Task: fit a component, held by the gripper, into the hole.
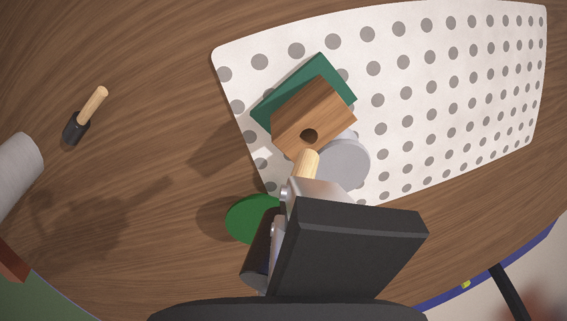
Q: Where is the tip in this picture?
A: (308, 157)
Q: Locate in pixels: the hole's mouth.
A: (308, 136)
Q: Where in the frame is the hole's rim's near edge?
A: (306, 128)
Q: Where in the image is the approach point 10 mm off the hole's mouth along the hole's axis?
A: (311, 144)
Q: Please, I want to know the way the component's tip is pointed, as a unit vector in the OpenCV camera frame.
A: [0.26, -0.64, 0.72]
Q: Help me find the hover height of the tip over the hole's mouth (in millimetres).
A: 25.4 mm
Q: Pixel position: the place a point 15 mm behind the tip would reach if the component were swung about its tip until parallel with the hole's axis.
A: (313, 173)
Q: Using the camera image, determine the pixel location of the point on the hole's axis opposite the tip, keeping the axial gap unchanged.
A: (316, 158)
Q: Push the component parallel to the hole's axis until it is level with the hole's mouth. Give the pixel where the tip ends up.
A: (302, 135)
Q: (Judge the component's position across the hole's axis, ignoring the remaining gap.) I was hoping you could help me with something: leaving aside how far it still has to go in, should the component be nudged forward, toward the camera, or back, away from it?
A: back
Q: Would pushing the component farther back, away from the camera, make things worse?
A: No
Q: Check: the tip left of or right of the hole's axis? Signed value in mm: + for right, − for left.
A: -3.7
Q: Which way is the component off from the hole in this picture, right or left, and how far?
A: Left, 3.7 mm
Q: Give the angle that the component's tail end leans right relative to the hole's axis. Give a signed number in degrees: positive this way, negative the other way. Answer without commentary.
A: -21.0
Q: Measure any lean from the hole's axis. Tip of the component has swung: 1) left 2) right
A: 2
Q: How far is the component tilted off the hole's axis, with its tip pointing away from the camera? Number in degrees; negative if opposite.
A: -1.8
